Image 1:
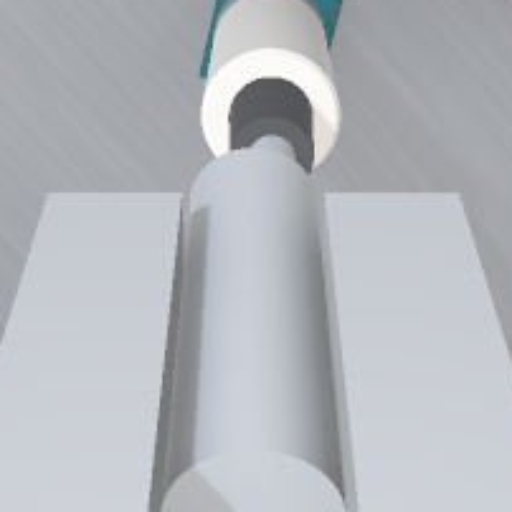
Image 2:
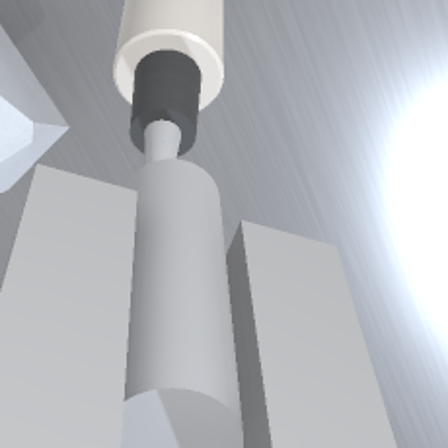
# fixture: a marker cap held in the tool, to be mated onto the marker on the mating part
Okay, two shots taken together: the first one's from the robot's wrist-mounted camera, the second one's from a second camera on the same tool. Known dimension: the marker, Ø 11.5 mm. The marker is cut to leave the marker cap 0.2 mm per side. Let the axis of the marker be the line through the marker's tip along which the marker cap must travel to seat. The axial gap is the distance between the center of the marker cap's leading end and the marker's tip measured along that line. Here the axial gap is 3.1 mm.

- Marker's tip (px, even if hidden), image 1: (272, 190)
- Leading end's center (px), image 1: (253, 200)
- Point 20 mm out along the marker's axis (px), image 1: (273, 277)
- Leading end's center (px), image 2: (171, 199)
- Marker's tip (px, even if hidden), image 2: (158, 179)
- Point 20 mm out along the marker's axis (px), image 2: (148, 296)
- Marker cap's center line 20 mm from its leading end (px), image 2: (171, 298)
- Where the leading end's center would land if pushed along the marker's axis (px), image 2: (172, 184)
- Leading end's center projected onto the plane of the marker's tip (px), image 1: (253, 188)
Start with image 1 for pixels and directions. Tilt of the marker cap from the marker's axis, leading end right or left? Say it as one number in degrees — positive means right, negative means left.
-1
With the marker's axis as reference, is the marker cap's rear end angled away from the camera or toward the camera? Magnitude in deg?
12° away
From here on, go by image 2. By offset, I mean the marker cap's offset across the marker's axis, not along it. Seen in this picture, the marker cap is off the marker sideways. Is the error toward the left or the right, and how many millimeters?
Toward the right, 2 mm
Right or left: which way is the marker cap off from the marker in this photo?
It's off to the right.
